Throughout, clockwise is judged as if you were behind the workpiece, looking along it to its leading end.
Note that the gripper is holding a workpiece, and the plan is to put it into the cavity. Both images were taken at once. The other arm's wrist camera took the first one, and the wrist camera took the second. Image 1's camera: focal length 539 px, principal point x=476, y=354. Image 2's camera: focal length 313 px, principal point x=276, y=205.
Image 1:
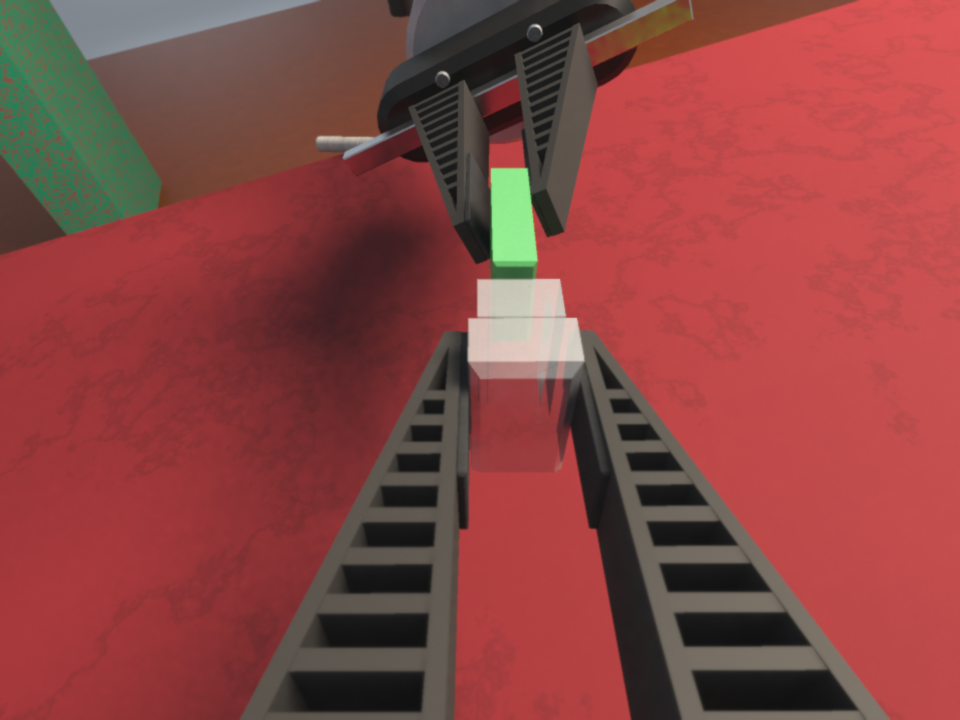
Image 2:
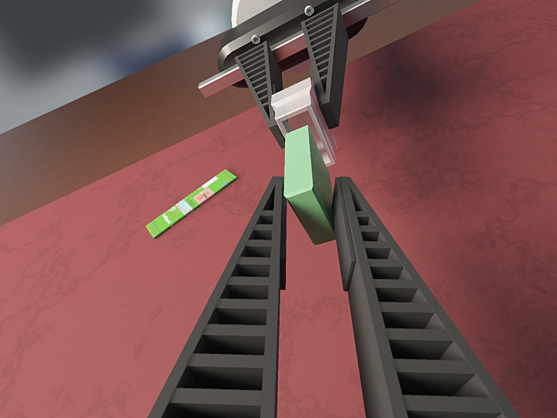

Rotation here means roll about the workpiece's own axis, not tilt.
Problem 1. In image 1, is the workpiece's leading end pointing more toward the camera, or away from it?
Toward

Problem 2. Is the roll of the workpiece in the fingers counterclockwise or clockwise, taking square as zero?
Counterclockwise

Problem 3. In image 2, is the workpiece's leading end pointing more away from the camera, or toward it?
Away

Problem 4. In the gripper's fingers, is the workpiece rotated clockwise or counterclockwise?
Counterclockwise
